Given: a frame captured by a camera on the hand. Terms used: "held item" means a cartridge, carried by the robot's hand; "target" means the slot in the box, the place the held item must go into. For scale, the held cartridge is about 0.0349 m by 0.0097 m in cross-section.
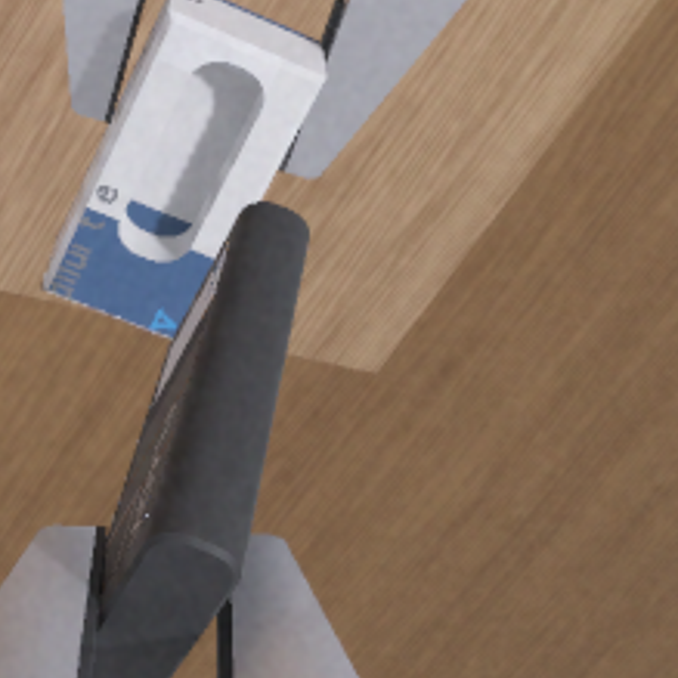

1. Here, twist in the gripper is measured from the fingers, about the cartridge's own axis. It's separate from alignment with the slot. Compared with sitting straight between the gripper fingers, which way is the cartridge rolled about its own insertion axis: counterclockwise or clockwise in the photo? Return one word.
clockwise
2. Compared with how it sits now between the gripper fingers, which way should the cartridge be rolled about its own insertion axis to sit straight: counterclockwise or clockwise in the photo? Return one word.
counterclockwise
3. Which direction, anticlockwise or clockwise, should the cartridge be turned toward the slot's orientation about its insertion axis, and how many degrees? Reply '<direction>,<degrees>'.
clockwise,2
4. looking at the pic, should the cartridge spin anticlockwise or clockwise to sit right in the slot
clockwise
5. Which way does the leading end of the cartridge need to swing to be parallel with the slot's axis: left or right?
left
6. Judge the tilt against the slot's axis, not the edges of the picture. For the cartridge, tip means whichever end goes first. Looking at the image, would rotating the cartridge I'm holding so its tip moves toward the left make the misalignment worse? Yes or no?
No
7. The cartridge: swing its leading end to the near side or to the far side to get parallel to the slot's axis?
far side
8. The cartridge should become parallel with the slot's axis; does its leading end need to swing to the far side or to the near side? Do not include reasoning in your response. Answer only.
far side
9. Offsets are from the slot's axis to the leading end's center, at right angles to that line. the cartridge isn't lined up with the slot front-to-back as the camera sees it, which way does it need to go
forward, toward the camera
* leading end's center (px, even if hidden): (235, 294)
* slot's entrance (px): (189, 165)
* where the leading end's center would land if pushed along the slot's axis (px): (240, 184)
